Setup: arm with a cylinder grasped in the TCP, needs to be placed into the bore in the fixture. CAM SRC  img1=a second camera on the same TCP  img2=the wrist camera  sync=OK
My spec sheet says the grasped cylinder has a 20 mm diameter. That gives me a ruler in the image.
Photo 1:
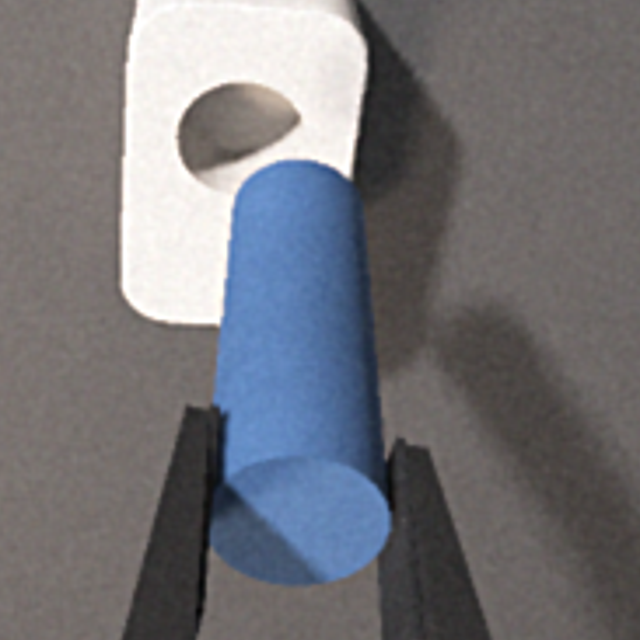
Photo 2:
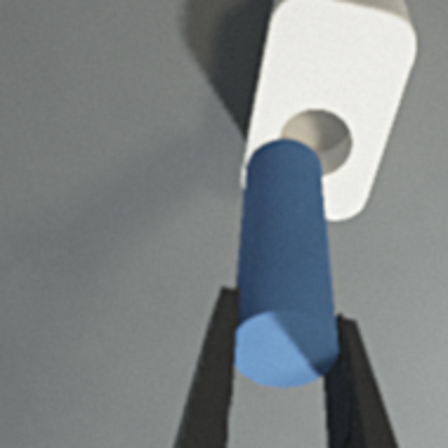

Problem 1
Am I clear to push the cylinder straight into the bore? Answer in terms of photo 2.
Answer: No. Swing the cylinder's tail end 3° to the left, pivoting on its tip. Move the cylinder 8 mm to the right and 2 mm further from the camera. Then guide it straight in.
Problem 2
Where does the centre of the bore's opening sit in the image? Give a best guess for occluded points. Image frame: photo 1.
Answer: [240, 139]
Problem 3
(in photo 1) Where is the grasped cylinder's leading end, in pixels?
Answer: [297, 216]
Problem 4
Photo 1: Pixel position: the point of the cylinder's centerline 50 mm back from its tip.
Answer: [297, 435]
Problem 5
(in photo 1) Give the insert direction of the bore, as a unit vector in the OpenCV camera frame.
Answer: [-0.05, -0.67, 0.74]
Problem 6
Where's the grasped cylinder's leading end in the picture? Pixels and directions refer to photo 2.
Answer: [283, 173]
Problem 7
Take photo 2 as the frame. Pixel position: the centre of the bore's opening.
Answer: [315, 144]
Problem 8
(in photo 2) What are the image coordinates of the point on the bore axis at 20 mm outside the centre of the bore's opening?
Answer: [314, 179]
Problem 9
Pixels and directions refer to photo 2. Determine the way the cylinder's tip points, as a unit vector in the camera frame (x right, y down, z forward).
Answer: [0.00, -0.66, 0.75]
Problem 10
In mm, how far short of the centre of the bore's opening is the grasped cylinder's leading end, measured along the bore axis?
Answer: 22 mm
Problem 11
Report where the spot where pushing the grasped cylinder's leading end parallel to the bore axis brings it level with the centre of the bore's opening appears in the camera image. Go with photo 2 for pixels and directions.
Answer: [287, 135]
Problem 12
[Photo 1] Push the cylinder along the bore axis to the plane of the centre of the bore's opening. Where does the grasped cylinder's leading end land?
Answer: [290, 147]
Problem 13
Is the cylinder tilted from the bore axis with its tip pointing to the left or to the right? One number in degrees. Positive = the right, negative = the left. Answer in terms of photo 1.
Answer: +3
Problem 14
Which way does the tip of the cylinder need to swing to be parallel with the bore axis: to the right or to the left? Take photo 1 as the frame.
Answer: left
